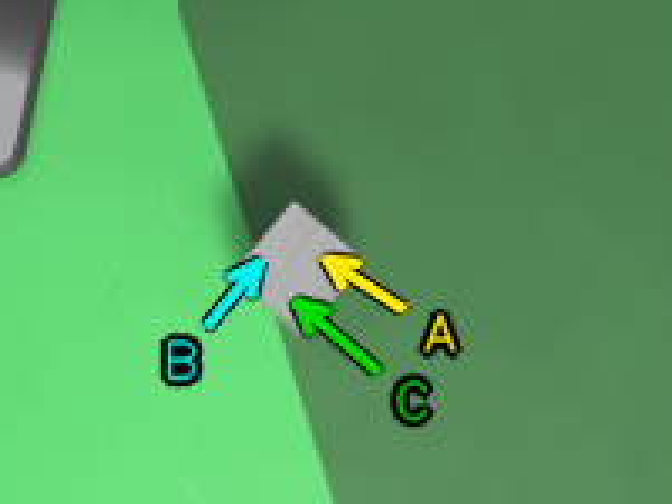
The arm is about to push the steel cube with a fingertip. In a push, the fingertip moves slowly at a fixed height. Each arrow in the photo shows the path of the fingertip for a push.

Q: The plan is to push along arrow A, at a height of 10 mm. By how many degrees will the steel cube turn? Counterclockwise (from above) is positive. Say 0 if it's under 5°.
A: 32
